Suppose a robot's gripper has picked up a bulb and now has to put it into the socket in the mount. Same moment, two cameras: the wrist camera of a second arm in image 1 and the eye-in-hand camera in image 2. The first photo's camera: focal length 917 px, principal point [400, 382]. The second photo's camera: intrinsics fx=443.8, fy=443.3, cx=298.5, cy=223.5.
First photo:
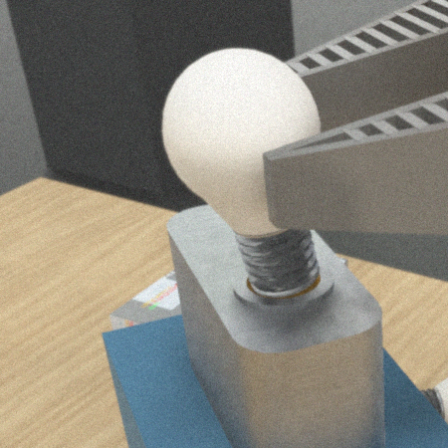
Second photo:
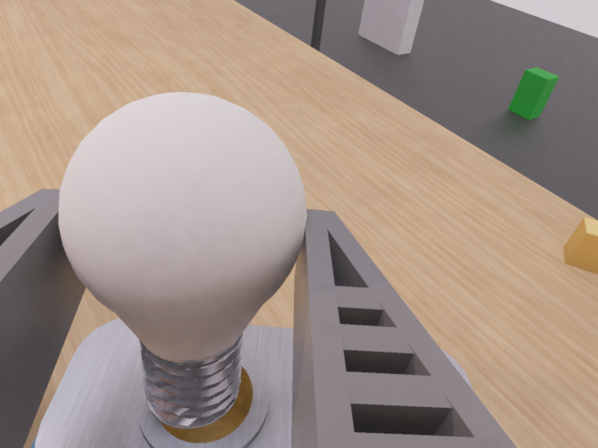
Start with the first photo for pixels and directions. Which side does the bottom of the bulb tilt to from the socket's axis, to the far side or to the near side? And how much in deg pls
3° to the far side
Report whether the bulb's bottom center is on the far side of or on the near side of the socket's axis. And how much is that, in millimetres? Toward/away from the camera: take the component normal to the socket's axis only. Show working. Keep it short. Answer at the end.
The first photo: bottom at [285, 278], socket at [283, 279]
The second photo: bottom at [193, 389], socket at [205, 394]
Let g be the gap along the axis, d the offset away from the first photo's camera, and s the offset to the right in the first photo
s ≈ 0.6 mm
In the first photo it looks 0.4 mm out along the axis: 0.88 g + 0.48 d = 0.4
In the second photo it looks -2.0 mm across the axis (right is positive): 0.86 d - 0.51 s = -2.0
Solving: g = 1.5 mm, d = -2.0 mm
Final answer: 2.0 mm to the near side
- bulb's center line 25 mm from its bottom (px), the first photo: [257, 182]
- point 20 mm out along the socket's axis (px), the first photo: [276, 201]
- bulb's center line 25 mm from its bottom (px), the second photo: [191, 280]
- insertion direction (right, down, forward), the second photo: [-0.11, 0.76, 0.65]
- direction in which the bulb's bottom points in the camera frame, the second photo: [-0.11, 0.86, 0.51]
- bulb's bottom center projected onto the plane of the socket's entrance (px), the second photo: [193, 393]
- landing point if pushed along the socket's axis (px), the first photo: [286, 283]
